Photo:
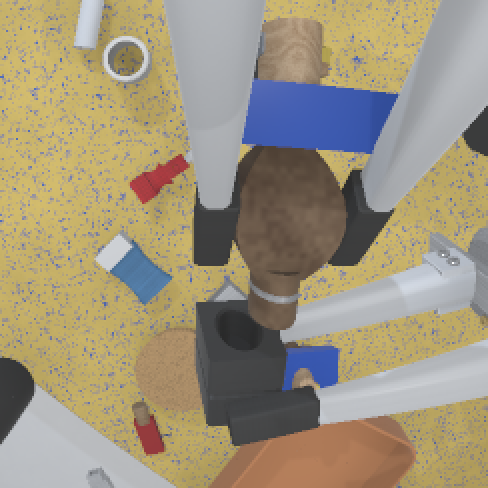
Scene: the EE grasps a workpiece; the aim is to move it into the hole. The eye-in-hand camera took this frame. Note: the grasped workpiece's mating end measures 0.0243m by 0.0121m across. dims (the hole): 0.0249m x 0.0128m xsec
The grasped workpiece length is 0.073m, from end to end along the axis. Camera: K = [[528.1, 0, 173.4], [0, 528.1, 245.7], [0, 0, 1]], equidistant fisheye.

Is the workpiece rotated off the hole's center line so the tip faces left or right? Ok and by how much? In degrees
left, 1.1 degrees
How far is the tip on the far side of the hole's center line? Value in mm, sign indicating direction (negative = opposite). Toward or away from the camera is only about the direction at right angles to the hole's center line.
-21.3
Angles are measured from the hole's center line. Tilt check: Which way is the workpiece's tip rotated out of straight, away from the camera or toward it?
The tip is rotated 10.0° toward the camera.
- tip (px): [270, 313]
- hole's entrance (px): [238, 327]
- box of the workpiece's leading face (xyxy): [248, 299, 294, 329]
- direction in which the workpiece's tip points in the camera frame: [-0.04, 0.97, 0.23]
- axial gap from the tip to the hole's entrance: 17.8 mm
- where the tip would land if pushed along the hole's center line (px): [265, 368]
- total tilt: 10.0 degrees
